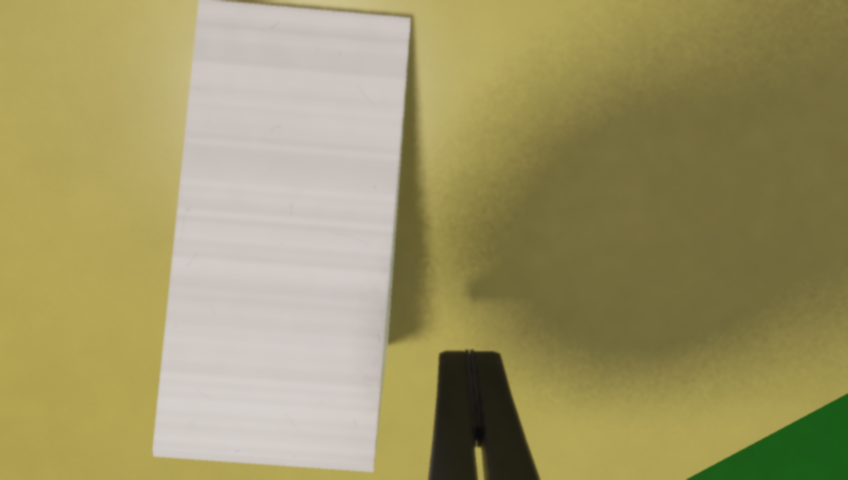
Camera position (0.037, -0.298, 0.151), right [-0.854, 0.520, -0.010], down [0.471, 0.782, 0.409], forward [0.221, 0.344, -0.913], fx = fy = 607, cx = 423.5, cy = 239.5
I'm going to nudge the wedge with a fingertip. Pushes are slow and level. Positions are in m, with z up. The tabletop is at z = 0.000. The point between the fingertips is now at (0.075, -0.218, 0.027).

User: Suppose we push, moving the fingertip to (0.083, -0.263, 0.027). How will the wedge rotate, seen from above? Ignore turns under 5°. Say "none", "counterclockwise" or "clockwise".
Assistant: counterclockwise
